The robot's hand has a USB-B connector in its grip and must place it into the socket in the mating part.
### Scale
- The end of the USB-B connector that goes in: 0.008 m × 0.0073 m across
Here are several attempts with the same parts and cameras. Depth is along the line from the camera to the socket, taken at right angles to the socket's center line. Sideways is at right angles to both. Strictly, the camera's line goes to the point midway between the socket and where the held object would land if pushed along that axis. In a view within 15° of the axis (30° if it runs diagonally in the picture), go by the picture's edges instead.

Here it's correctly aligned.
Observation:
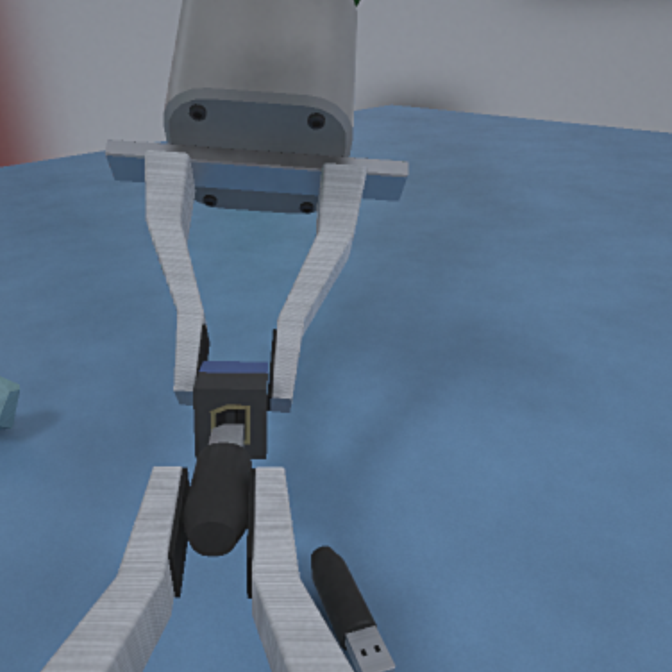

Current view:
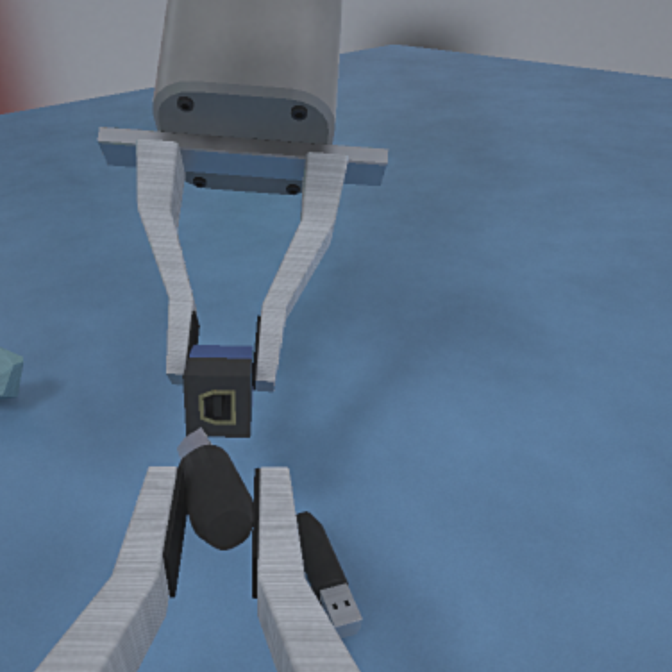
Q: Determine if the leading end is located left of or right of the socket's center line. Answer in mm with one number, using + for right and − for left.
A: -3.1
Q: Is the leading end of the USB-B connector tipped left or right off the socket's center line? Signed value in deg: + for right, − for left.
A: -12.2
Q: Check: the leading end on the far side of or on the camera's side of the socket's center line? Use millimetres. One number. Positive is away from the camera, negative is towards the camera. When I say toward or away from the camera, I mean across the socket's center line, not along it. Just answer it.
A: -1.3
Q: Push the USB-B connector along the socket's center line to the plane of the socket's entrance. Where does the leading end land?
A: (207, 401)

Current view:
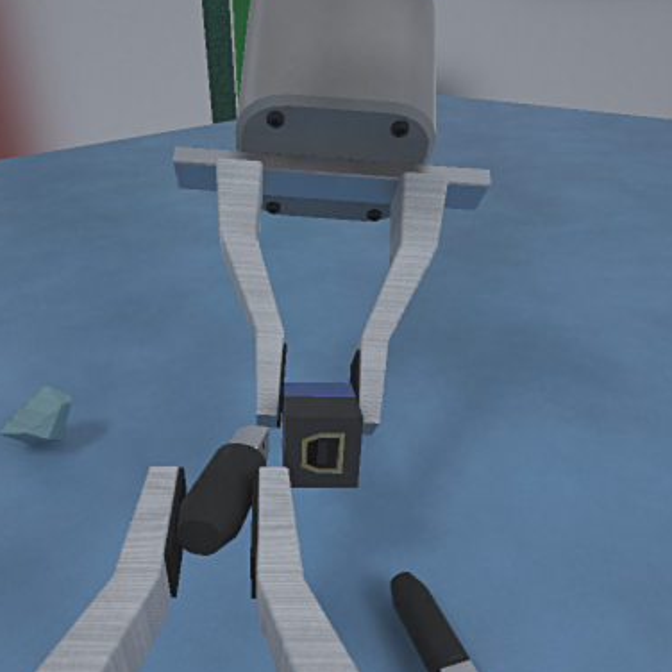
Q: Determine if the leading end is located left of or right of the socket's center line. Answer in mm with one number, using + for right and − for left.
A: -15.9
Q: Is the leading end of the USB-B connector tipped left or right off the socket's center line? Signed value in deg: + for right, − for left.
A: 11.5
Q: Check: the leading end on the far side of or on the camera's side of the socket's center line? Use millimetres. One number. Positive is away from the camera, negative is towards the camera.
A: -4.9
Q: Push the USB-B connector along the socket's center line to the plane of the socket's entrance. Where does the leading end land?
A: (253, 439)

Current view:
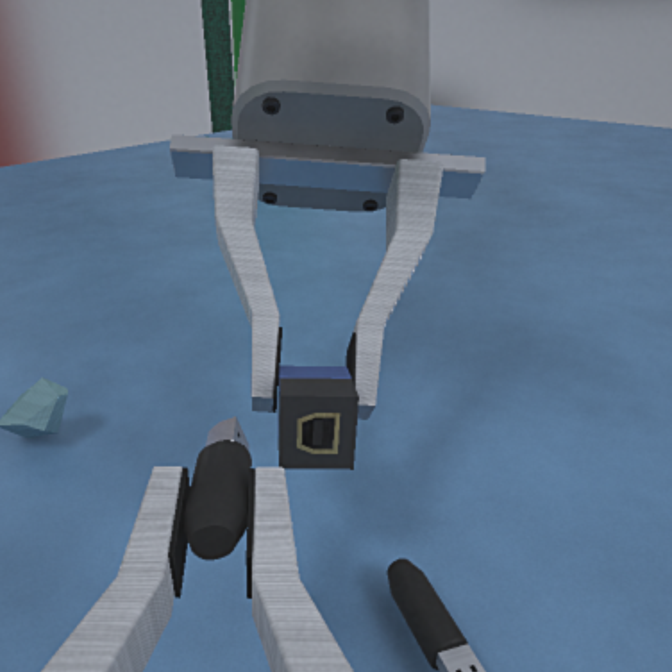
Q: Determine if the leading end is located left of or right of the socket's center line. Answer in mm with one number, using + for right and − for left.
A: -20.9
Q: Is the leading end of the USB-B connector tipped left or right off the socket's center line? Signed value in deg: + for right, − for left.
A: 0.1
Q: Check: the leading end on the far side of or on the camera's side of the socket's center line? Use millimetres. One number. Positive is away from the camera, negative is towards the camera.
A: -0.5
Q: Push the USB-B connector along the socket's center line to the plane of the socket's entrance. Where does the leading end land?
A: (228, 433)

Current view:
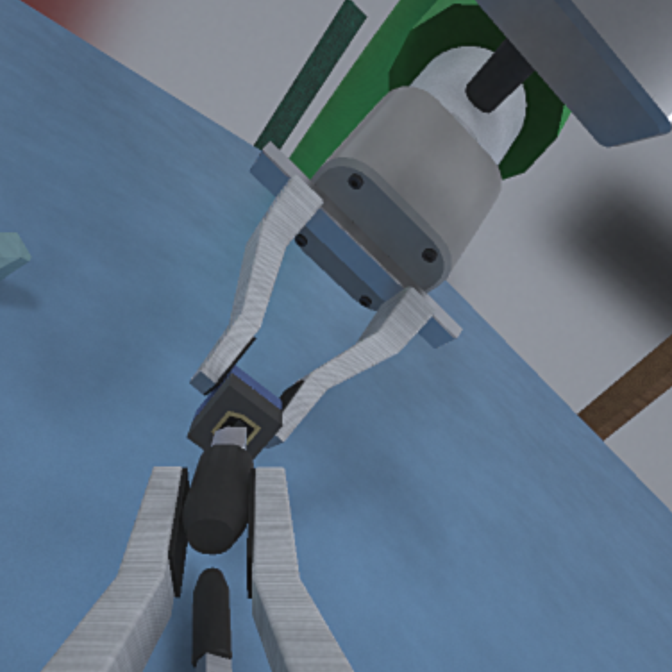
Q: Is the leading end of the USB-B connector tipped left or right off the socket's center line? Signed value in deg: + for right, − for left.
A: 1.4
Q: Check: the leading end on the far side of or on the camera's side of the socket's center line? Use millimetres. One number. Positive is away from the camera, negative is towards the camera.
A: -4.4
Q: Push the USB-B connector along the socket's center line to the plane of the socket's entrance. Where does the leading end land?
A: (235, 416)

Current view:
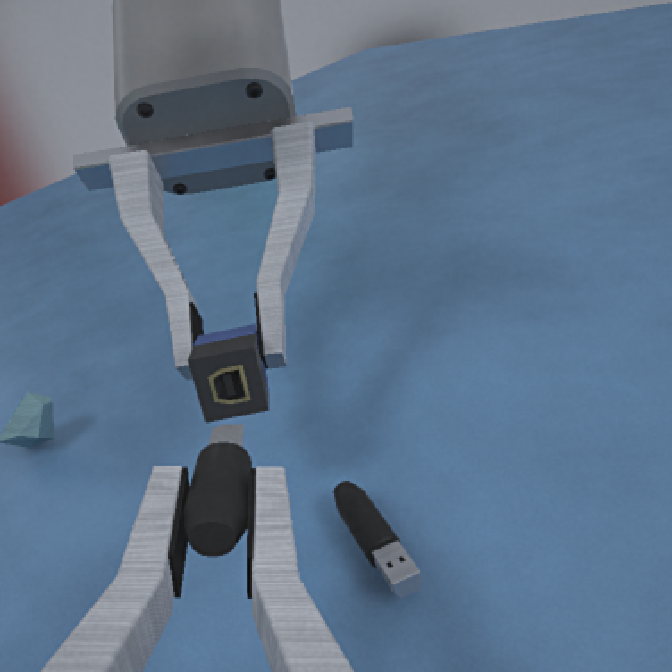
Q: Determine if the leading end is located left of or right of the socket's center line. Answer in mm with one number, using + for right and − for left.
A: 1.7
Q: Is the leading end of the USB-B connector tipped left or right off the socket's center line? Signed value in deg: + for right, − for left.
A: 0.6
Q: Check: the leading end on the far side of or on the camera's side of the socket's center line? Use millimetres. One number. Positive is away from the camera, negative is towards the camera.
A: 3.1
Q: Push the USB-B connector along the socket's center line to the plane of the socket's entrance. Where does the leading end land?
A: (233, 397)

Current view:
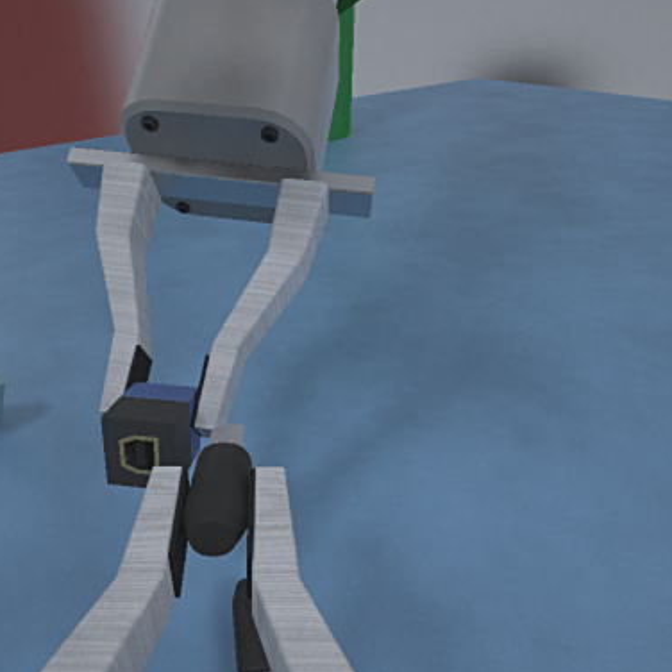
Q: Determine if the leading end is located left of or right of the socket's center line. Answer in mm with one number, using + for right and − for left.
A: 16.0
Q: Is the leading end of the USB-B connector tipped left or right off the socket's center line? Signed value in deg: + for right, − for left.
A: -6.0
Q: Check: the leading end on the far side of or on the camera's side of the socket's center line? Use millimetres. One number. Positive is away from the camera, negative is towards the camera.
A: -16.8
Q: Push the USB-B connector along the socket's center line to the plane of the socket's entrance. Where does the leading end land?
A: (229, 438)

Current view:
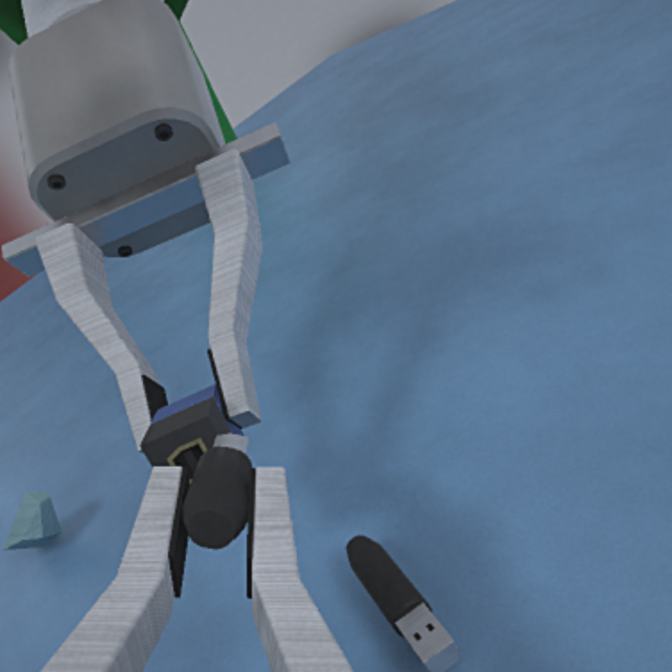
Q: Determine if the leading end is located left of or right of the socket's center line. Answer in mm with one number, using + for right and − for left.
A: 7.9
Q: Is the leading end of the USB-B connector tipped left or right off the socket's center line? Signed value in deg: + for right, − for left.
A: 1.9
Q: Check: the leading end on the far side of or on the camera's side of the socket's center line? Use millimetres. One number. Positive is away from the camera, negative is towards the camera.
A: -5.9
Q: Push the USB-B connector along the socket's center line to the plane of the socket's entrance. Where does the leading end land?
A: (229, 448)
